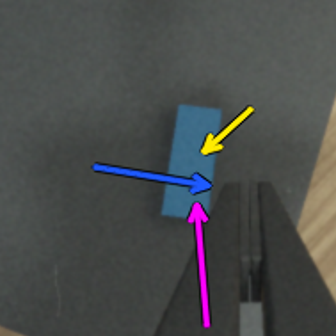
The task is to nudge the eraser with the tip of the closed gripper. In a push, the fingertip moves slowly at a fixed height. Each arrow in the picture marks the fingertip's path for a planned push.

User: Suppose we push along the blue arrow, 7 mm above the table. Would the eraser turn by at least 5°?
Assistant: Yes.
